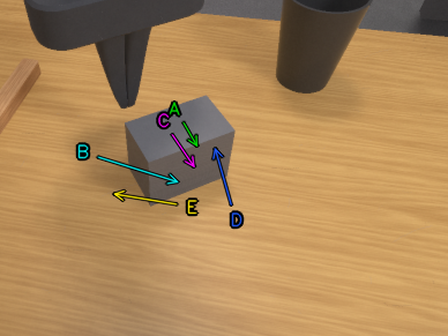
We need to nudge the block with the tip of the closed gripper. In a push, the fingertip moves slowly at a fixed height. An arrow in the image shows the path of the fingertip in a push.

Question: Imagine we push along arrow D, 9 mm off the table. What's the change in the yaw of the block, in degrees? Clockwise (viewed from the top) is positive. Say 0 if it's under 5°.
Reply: -37
